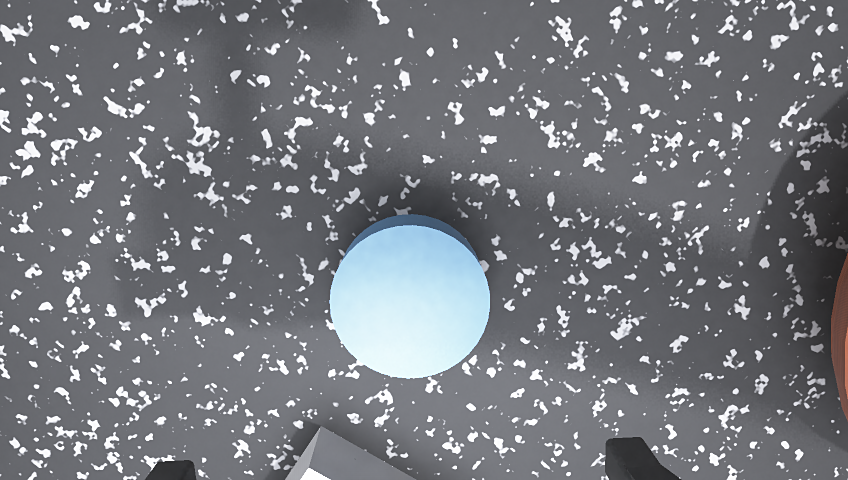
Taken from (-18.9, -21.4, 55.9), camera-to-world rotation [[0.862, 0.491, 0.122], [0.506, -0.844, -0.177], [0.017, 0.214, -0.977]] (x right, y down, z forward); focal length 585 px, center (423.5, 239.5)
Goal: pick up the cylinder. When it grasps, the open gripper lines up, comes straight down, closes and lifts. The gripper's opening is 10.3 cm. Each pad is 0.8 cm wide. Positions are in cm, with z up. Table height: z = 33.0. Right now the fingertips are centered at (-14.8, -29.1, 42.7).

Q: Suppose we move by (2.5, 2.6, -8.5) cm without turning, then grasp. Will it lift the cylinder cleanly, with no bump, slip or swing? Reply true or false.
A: false
